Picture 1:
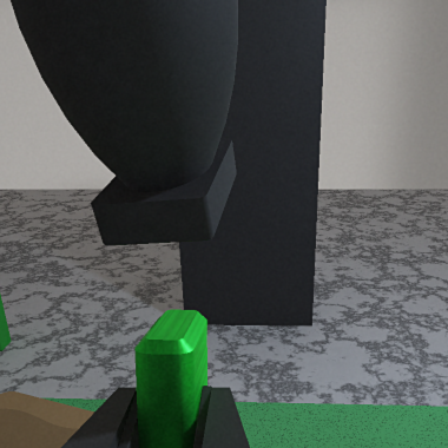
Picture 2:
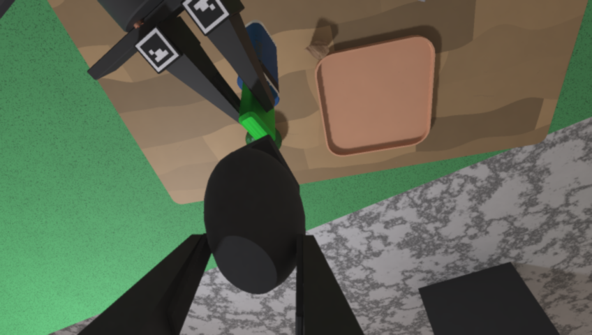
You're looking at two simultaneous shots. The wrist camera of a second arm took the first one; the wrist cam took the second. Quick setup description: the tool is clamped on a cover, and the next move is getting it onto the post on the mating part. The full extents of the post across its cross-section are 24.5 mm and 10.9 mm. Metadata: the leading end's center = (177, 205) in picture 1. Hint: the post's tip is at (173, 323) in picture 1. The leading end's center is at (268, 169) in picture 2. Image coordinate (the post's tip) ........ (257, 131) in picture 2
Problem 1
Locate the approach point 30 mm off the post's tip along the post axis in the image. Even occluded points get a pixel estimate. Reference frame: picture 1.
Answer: (170, 168)

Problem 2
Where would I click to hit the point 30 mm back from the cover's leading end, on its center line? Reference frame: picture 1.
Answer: (145, 47)

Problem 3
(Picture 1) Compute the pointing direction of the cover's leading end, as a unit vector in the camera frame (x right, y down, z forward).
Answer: [0.11, 0.84, 0.53]

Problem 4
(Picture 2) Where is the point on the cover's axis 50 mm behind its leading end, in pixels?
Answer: (255, 226)

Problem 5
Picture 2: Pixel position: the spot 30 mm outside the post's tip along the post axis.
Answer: (256, 169)

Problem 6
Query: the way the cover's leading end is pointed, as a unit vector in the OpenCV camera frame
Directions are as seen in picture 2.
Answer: [0.01, -0.43, 0.90]

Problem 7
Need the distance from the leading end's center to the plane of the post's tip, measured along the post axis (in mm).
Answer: 22.7 mm

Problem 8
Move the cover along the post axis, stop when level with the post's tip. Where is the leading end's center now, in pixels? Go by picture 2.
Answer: (268, 141)

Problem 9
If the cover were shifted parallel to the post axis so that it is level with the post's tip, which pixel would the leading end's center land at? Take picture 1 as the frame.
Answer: (179, 310)

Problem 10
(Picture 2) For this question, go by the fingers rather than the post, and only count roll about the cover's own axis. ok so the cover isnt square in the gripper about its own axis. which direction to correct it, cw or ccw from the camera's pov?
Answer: cw

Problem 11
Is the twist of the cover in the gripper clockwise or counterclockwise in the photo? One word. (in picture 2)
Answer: counterclockwise

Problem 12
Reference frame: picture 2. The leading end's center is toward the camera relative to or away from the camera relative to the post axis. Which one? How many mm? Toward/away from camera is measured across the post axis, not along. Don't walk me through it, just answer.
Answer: Away, 7.3 mm

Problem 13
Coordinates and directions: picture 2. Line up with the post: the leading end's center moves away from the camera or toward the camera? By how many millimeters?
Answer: Toward, 7.3 mm

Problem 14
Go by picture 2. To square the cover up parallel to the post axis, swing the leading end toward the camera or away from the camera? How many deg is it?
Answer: Toward, 19.7°

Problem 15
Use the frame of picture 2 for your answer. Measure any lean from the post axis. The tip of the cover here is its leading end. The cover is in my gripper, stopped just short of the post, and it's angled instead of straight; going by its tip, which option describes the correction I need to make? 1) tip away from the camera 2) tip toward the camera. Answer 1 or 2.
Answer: 2

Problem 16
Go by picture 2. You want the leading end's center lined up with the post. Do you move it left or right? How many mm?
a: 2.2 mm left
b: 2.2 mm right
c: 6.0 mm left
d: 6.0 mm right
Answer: c

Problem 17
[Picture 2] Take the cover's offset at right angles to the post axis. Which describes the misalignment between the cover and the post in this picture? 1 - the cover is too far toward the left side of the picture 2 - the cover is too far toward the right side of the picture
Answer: 2

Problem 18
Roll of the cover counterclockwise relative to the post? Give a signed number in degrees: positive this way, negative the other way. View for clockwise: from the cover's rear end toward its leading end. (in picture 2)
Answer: -4.5

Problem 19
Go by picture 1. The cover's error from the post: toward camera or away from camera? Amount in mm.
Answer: Away from camera, 9.3 mm.

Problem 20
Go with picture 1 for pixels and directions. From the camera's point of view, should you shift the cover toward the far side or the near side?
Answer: The near side
